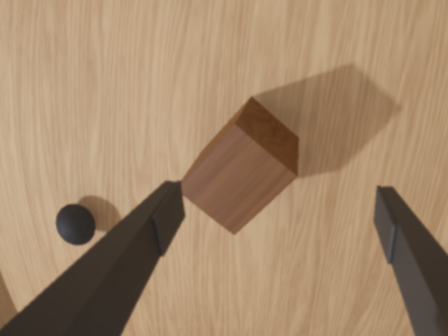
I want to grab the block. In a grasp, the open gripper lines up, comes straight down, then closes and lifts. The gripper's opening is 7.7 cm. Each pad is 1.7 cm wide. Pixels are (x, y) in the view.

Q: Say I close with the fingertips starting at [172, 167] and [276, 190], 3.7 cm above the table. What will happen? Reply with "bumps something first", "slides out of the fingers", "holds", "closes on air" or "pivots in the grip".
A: holds
